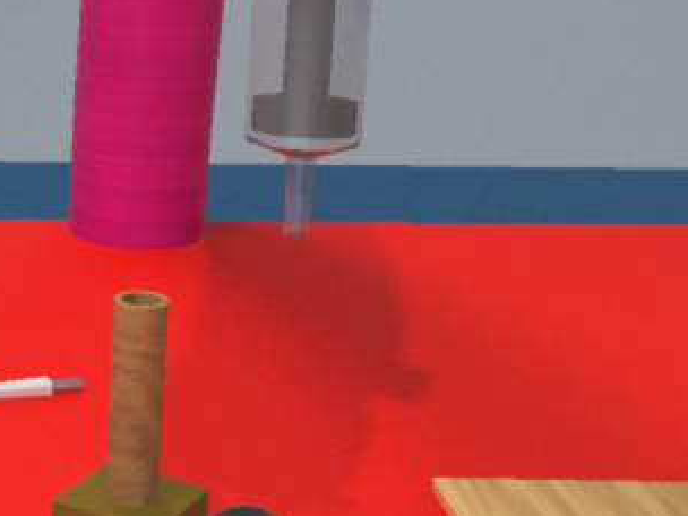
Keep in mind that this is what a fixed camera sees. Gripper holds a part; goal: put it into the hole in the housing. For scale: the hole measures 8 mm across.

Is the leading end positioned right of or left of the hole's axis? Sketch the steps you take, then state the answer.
Leading end at (295, 234), hole at (141, 299)
Gap along the axis ≈ 15.2 mm
Pushed straight in, it lands at (290, 308)
Its miss has a component of 148.9 px right
Scale that way ≈ 5.11 px/mm
Offset = 148.9 / 5.11 = 29.1 mm
=> right
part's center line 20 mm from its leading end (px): (302, 132)
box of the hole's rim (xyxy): [121, 293, 161, 306]
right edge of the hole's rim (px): (161, 300)
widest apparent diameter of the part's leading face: 23 px
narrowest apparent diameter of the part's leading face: 5 px
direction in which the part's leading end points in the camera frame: [-0.04, 0.98, 0.19]
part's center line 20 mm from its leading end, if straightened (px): (303, 133)
